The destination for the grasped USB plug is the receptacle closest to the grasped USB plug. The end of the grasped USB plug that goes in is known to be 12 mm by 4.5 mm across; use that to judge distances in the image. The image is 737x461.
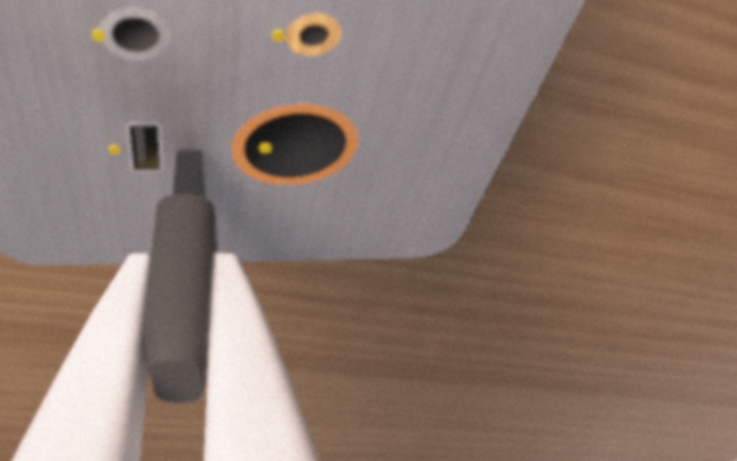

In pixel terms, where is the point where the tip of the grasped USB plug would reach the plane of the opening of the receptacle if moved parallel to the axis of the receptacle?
(191, 163)
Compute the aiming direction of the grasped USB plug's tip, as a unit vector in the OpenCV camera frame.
[0.01, -0.79, 0.61]
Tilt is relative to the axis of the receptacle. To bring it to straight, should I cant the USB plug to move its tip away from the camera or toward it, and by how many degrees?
Tip toward the camera, 6°
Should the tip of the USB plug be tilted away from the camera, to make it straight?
No
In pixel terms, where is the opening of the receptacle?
(145, 148)
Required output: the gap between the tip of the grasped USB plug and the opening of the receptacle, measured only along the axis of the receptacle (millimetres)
2.3
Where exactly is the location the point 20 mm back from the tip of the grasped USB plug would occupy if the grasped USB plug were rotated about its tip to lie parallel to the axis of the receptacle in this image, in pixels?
(194, 271)
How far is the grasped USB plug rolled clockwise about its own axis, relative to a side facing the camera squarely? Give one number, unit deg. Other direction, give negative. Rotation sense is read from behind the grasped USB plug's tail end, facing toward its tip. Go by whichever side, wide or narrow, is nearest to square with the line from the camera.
-7
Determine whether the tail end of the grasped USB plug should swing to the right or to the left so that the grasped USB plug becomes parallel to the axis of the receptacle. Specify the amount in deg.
4° right
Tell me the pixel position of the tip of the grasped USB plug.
(191, 173)
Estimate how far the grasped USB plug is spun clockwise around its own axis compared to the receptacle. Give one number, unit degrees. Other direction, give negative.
-4
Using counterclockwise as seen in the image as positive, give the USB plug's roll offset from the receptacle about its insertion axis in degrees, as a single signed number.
4
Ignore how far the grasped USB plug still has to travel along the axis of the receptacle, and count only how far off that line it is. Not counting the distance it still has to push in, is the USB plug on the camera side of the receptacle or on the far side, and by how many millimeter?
On the far side, 4.1 mm.
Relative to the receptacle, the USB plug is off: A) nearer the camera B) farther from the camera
B
